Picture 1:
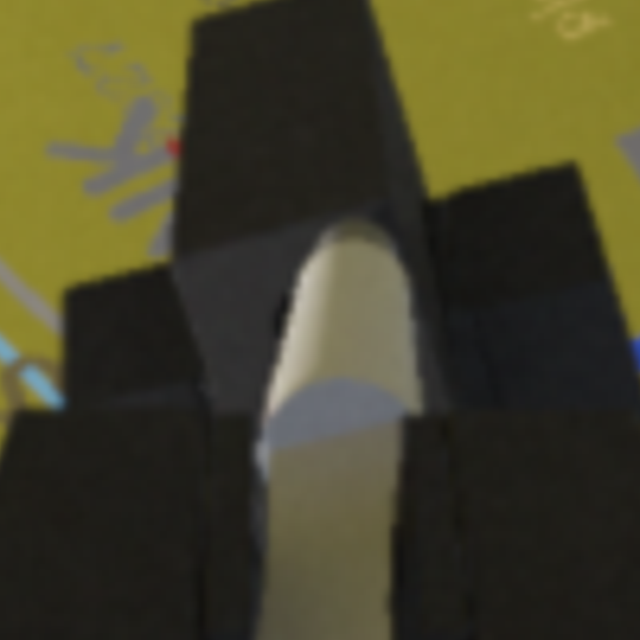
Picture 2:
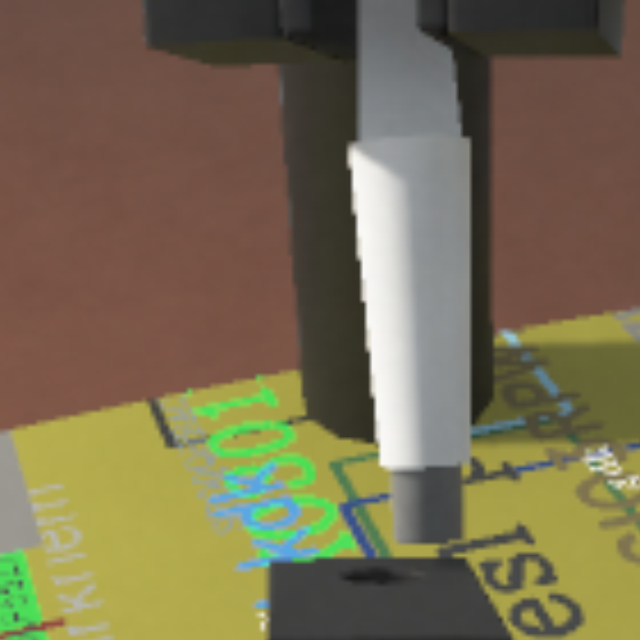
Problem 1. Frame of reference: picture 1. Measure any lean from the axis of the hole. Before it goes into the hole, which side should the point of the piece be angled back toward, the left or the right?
It should be angled back toward the left.
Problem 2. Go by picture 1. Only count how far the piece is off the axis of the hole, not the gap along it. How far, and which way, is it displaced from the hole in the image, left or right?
2.5 mm right
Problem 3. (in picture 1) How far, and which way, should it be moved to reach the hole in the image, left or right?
2.5 mm left
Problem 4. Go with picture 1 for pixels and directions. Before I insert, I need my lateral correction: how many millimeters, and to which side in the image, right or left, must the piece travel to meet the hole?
2.5 mm, left
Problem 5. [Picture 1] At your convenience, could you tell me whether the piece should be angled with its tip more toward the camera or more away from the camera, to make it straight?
Toward
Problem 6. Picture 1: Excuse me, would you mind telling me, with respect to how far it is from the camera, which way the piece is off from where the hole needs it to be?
Too near the camera
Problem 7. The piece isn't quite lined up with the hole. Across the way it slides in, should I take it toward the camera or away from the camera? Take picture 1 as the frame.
away
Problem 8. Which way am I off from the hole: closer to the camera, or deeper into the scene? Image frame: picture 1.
Closer to the camera.
